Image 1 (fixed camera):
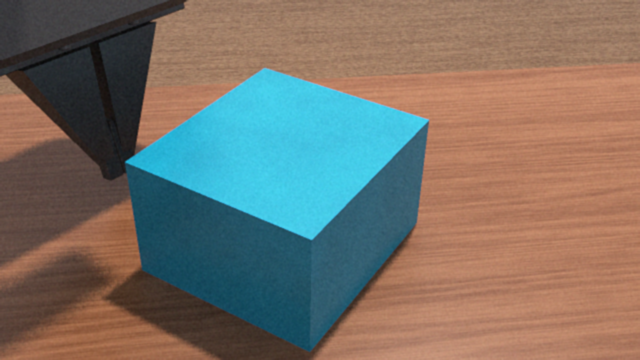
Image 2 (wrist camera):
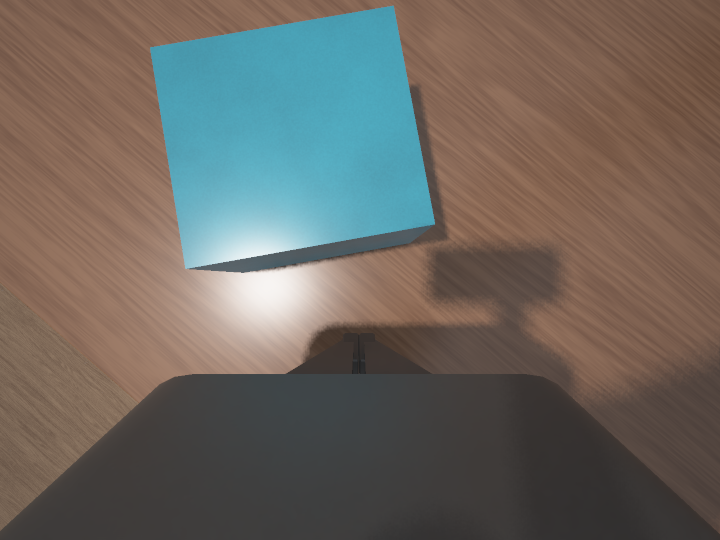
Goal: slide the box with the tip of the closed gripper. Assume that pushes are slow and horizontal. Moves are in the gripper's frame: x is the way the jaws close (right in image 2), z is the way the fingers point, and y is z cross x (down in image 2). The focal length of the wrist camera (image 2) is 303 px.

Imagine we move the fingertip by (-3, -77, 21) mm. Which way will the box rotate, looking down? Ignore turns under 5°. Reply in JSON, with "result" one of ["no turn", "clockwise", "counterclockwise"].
{"result": "counterclockwise"}

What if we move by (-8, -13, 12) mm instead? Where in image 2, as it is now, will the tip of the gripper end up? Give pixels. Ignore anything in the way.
(343, 307)
